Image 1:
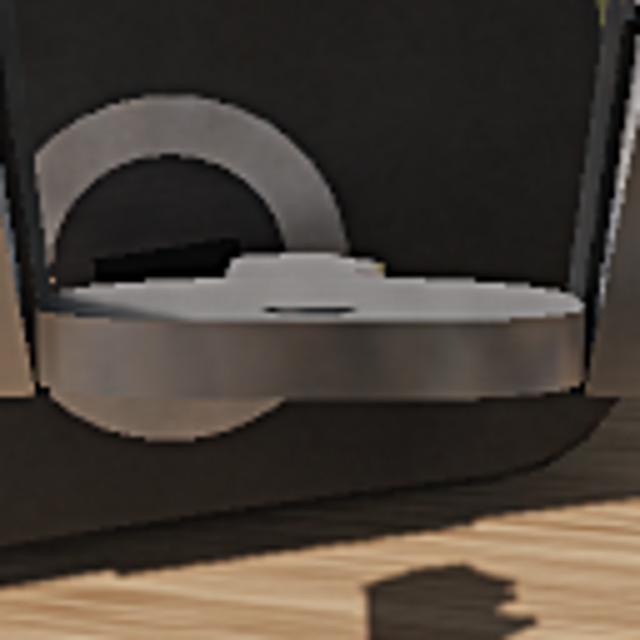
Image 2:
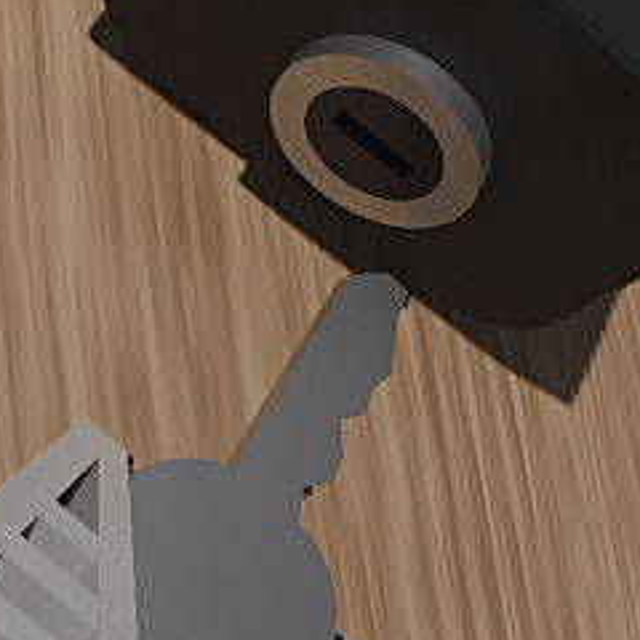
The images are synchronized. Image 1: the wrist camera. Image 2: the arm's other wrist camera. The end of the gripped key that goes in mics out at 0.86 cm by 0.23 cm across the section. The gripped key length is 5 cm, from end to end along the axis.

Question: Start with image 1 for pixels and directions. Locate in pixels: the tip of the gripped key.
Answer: (310, 272)
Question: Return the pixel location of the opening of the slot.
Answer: (168, 268)
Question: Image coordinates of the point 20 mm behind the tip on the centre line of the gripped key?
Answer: (310, 300)
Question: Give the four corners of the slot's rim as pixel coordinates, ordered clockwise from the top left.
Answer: (93, 259), (238, 236), (244, 278), (100, 300)
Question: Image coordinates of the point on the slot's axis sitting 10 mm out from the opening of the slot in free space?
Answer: (162, 280)
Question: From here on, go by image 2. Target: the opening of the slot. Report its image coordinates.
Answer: (373, 144)
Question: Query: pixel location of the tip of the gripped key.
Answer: (390, 285)
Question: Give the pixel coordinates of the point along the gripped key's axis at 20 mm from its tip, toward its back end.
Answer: (294, 451)
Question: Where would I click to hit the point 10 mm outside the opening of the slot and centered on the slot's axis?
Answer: (329, 216)
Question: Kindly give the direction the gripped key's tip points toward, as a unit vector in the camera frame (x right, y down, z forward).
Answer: [0.47, -0.72, 0.50]
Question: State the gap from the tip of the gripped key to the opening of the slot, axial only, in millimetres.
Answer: 11
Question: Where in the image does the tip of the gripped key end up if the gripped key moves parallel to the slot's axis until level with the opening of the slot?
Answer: (436, 202)
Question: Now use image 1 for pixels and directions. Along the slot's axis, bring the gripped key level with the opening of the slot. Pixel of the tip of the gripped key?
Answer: (307, 260)
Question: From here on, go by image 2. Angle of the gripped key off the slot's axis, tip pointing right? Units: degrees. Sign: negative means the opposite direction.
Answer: 1
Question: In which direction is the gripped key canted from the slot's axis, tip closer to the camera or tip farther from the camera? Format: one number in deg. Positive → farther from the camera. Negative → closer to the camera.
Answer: 0
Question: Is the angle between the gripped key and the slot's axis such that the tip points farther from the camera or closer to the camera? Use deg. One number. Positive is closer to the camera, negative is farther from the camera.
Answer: 0
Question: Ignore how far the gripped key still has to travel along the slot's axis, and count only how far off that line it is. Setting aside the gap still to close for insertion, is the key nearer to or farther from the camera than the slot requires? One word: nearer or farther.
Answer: farther
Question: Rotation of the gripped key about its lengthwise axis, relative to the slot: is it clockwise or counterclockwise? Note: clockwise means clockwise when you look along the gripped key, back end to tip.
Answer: clockwise
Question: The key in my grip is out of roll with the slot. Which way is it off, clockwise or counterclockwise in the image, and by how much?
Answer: Clockwise, by 8°.
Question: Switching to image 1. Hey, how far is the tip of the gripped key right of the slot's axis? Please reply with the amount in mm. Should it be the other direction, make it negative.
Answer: 9
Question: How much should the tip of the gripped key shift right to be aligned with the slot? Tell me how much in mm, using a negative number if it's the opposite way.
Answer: -9
